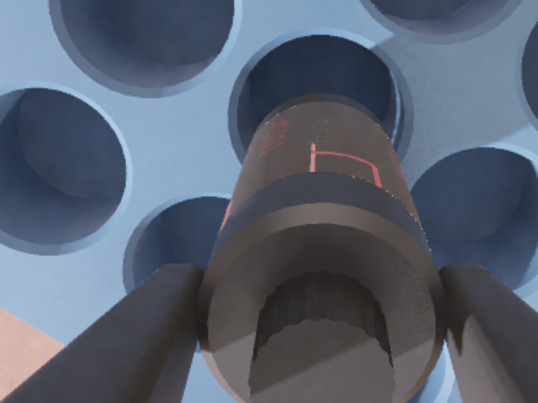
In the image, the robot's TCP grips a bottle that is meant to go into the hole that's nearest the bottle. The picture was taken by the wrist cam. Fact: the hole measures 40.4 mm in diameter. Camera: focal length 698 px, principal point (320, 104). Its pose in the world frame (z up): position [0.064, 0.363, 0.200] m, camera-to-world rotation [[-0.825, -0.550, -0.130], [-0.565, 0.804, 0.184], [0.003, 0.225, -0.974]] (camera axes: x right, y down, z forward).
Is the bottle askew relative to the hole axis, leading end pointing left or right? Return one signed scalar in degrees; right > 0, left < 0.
0
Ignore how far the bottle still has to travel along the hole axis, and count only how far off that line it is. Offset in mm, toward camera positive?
-9.6 mm
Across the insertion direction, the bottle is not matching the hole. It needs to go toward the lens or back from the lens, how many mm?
Toward the lens, 9.6 mm.
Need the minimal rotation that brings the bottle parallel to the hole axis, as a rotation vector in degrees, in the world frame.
[0, 0, 0]
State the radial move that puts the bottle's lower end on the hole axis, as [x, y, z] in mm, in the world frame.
[5.5, -7.8, 0.0]
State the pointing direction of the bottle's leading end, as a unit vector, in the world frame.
[0.00, 0.00, -1.00]
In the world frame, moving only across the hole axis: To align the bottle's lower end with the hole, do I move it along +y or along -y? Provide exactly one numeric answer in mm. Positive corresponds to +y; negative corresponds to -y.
-7.8
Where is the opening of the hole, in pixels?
(320, 120)
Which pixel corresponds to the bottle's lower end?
(321, 162)
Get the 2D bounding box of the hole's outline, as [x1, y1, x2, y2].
[236, 35, 405, 199]
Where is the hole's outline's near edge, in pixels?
(319, 35)
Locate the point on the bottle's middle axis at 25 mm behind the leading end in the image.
(321, 200)
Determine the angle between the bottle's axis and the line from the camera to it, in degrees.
18°
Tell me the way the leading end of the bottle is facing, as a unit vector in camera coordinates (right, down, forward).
[0.00, -0.22, 0.97]
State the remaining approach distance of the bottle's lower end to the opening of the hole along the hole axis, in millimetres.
Unclear from nearly end-on: roughly 0 to 17 mm. A look from the side would help.
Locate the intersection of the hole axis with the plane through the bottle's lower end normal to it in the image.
(320, 123)
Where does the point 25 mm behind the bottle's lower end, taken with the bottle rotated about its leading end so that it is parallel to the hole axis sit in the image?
(321, 200)
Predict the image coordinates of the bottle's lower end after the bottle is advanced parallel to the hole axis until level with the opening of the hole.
(321, 158)
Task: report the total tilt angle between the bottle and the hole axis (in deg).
0°
